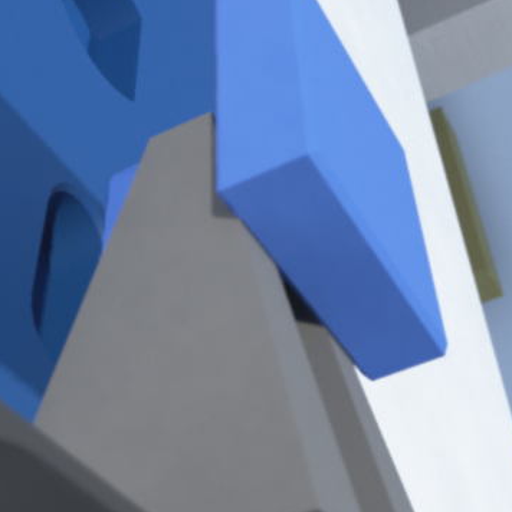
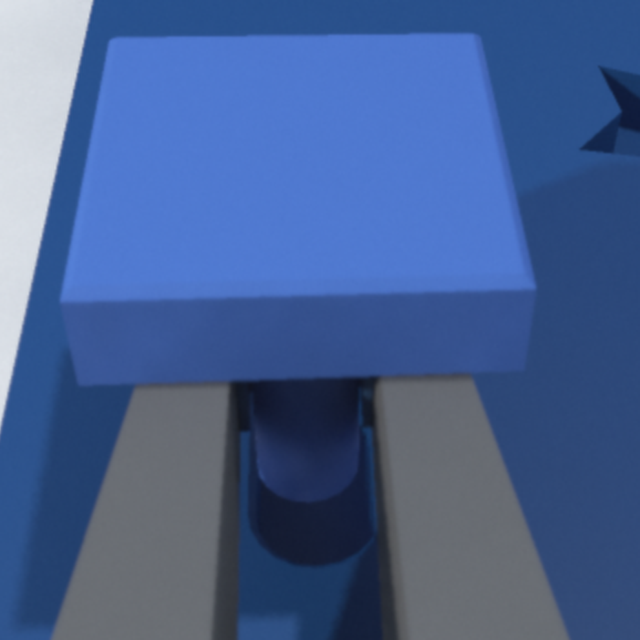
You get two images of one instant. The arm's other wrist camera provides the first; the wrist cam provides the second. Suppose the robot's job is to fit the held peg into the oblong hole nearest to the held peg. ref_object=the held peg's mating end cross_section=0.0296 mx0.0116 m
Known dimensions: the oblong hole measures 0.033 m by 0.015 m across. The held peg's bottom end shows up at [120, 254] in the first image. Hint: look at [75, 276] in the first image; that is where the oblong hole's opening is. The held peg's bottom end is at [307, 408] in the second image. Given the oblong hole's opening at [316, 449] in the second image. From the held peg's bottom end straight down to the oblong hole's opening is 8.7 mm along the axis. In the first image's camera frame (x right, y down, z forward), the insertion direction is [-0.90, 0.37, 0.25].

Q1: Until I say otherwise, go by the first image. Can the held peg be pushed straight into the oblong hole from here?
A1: Yes. It's lined up and straight, so push it straight in.
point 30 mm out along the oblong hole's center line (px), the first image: [252, 203]
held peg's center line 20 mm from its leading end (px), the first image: [240, 204]
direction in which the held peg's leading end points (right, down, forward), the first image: [-0.89, 0.37, 0.25]
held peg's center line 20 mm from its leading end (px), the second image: [303, 289]
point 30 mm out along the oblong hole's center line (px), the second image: [313, 276]
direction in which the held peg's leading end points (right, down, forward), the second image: [-0.03, 0.73, 0.68]
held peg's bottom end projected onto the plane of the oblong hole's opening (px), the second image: [308, 453]
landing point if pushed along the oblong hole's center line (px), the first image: [70, 274]
